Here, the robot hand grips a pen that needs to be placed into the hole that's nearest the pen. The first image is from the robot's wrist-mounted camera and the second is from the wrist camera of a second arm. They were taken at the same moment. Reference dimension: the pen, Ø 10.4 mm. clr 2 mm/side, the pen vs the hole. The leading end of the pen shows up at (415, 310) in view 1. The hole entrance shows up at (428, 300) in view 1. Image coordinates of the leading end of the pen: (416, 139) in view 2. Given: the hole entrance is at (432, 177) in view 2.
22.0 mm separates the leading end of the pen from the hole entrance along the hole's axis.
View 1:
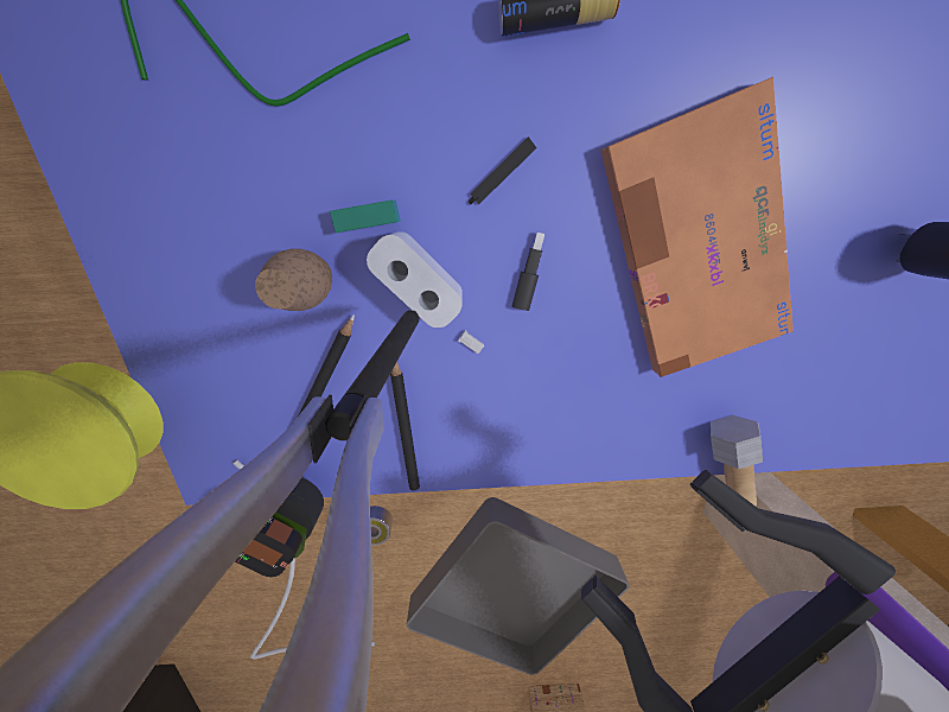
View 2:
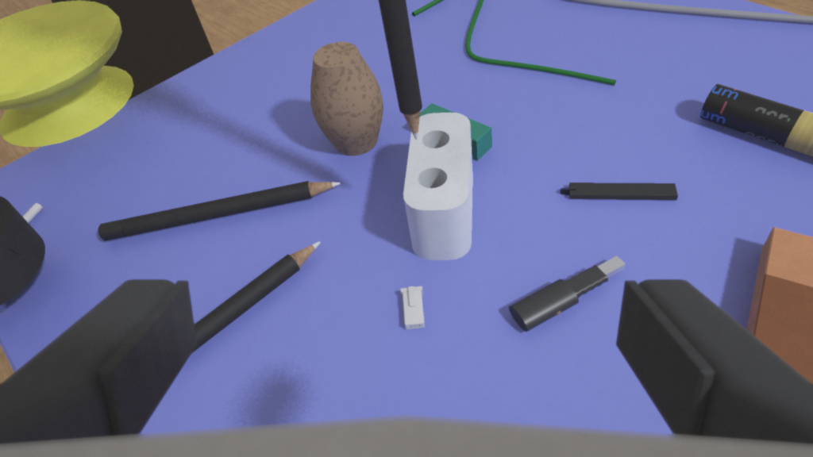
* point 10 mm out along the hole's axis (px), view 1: (427, 303)
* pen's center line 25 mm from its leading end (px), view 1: (408, 321)
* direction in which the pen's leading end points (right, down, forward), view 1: [0.02, -0.37, 0.93]
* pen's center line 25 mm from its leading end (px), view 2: (408, 93)
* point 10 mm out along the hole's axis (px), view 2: (430, 162)
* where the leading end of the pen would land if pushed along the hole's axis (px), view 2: (421, 173)
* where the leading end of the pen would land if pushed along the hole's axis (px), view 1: (419, 303)
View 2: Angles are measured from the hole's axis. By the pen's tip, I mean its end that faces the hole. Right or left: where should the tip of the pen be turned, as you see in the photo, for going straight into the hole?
left
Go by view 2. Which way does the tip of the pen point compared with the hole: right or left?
Right
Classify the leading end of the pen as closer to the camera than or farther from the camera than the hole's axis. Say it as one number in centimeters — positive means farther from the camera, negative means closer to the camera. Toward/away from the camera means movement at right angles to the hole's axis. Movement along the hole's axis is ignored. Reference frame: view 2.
+0.42
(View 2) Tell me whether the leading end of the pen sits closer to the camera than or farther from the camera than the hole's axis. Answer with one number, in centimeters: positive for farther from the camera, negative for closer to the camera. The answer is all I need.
+0.42
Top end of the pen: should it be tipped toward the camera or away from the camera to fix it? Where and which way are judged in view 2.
toward
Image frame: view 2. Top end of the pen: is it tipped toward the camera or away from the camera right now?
away
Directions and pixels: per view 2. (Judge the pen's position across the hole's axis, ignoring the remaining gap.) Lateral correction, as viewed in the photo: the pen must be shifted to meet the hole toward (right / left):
Right
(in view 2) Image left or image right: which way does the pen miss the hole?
Image left
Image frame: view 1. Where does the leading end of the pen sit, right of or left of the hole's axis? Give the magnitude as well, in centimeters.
0.66 cm left
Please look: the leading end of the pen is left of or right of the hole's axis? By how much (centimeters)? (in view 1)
0.66 cm left
